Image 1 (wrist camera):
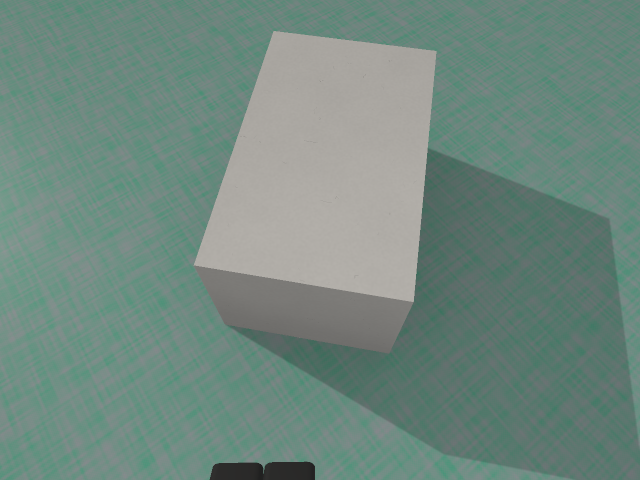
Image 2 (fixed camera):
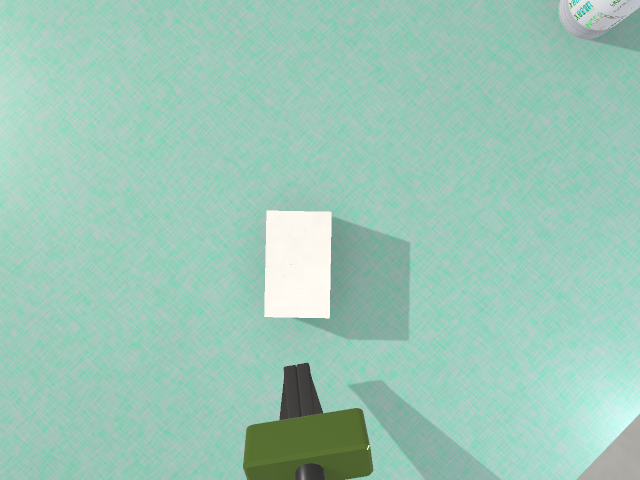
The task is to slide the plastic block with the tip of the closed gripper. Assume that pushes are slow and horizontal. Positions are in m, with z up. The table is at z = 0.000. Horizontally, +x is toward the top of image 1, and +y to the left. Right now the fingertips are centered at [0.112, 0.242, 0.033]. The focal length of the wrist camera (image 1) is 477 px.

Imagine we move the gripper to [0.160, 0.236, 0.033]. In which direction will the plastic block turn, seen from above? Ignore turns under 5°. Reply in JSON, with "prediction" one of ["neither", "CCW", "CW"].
{"prediction": "neither"}
